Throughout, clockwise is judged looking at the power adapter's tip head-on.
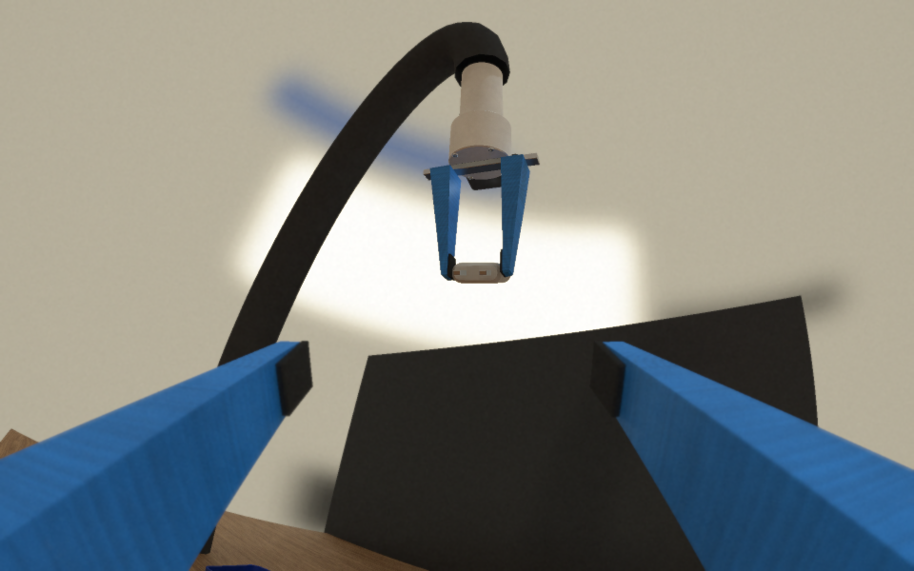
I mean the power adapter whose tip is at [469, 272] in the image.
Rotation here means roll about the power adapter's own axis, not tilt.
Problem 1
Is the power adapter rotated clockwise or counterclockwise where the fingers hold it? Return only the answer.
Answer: clockwise

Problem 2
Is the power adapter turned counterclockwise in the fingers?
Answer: no
